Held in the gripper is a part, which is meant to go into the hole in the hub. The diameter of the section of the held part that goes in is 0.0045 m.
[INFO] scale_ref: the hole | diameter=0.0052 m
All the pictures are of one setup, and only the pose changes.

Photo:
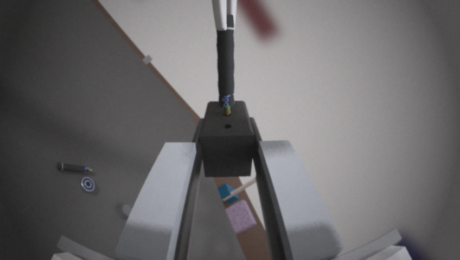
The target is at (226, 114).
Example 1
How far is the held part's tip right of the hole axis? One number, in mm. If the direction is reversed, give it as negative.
0
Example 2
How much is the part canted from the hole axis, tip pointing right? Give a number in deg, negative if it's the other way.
0
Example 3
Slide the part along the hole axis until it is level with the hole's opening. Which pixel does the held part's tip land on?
(226, 114)
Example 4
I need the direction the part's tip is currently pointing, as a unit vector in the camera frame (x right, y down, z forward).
[0.02, 0.87, 0.49]
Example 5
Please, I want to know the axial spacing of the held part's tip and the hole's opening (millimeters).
0 mm

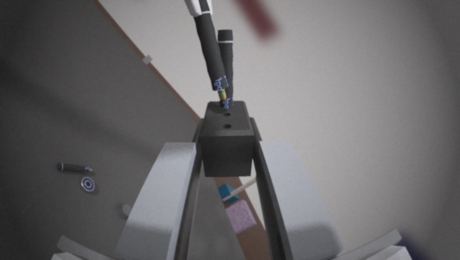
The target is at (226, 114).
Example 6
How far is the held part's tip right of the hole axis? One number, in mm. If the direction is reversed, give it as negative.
-2
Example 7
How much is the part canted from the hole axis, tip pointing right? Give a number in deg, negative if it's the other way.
12
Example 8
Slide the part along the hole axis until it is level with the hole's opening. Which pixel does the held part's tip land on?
(223, 114)
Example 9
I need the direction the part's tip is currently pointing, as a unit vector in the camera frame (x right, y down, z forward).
[0.22, 0.84, 0.50]
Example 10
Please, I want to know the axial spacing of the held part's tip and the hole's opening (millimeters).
11 mm

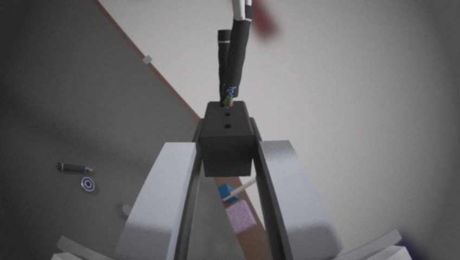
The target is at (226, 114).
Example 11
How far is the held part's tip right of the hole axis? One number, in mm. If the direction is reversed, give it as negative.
1
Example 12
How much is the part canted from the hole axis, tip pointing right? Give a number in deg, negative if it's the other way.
-9
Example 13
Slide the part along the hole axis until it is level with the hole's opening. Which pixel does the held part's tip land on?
(228, 114)
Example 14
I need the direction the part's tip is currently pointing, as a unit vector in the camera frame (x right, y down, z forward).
[-0.14, 0.83, 0.54]
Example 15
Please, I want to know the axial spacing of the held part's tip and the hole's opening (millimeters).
6 mm

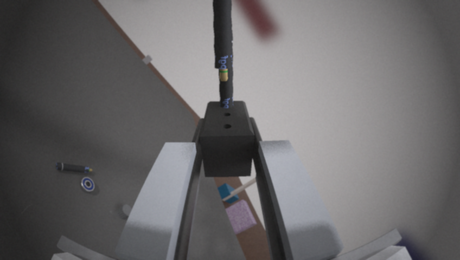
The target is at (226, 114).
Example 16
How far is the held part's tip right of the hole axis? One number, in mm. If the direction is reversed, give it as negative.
-1
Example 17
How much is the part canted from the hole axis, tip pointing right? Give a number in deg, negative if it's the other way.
0
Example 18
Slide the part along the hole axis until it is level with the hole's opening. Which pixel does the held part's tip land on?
(224, 117)
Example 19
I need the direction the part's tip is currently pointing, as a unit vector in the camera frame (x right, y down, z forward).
[0.01, 0.86, 0.50]
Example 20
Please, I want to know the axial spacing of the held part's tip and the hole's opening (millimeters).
24 mm

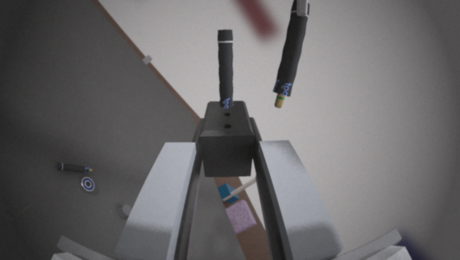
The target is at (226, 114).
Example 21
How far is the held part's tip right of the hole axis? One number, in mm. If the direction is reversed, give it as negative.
30
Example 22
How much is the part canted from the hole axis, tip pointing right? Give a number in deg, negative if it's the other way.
-11
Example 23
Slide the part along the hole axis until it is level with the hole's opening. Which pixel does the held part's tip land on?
(275, 126)
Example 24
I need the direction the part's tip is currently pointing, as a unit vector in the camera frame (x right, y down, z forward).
[-0.20, 0.92, 0.35]
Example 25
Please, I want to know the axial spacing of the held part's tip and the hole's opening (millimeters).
12 mm

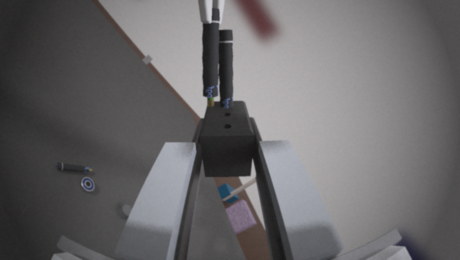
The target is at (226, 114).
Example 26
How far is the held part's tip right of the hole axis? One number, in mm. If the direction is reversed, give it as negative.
-10
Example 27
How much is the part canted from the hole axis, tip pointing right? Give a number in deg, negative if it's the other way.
-3
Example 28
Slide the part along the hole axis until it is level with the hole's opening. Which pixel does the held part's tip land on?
(211, 112)
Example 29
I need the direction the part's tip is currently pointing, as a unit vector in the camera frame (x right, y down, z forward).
[-0.03, 0.86, 0.50]
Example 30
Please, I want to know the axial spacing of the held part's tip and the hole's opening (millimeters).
5 mm

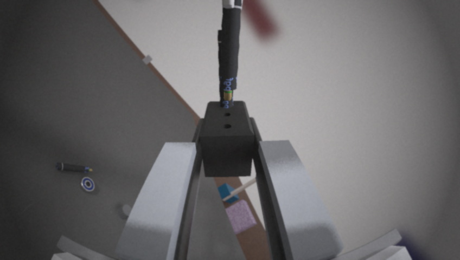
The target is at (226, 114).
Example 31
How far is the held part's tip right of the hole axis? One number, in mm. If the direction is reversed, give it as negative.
1
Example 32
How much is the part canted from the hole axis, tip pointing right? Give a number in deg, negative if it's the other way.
-3
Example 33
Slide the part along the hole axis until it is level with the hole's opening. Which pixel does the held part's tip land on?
(227, 117)
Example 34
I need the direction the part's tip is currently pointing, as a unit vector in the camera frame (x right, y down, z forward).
[-0.04, 0.85, 0.53]
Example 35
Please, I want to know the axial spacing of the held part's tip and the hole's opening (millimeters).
12 mm

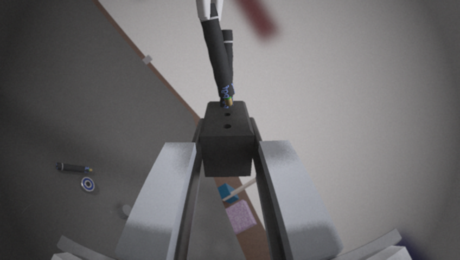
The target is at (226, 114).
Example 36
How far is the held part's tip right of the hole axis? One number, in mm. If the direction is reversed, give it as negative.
2
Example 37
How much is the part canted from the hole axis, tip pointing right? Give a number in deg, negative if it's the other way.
11
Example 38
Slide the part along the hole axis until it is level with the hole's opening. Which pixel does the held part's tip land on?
(229, 114)
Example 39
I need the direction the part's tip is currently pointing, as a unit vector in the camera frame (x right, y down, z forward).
[0.20, 0.79, 0.58]
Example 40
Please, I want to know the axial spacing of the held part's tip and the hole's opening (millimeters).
7 mm
